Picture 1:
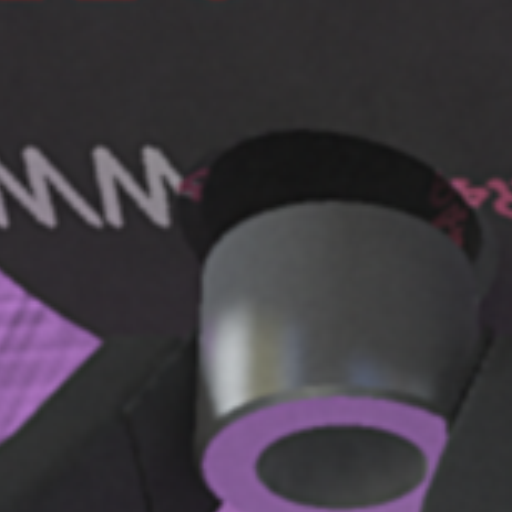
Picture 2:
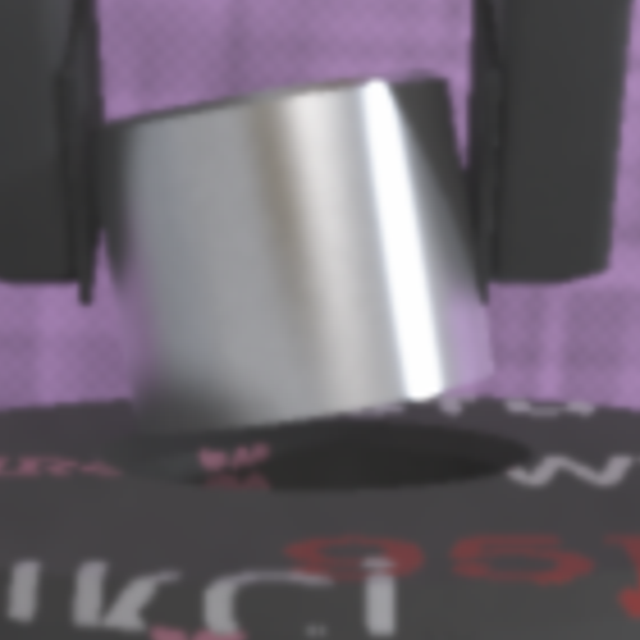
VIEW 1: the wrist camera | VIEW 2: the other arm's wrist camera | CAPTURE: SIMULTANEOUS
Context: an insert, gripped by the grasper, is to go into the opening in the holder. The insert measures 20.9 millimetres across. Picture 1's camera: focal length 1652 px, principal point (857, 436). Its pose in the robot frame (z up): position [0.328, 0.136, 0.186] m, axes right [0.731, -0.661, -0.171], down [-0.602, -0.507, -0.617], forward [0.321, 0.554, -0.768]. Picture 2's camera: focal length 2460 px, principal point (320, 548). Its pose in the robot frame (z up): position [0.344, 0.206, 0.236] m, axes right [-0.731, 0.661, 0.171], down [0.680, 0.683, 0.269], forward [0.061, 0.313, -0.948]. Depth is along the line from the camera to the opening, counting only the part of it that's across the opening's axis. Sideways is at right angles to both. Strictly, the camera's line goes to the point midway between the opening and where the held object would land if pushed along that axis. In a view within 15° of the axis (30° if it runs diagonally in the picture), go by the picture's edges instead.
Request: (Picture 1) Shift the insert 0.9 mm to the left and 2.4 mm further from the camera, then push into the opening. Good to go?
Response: No. That move goes the wrong way. Tilt the insert's back end 9.8 degrees to the left, pivoting on its leading end. Shift the insert 0.9 mm to the left and 2.4 mm nearer to the camera. Then slide it straight in.
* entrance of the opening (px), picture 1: (340, 240)
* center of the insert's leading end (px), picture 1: (342, 285)
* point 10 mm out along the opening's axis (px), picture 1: (317, 338)
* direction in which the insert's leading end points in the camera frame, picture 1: [-0.16, -0.84, 0.51]
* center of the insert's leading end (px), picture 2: (314, 399)
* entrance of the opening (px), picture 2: (314, 452)
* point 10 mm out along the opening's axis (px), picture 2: (314, 275)
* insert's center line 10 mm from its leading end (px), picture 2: (286, 227)
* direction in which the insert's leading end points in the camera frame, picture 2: [0.16, 0.98, 0.14]
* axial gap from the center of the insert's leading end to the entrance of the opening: 2.6 mm
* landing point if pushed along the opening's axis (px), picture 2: (314, 444)
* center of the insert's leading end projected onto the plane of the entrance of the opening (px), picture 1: (348, 261)
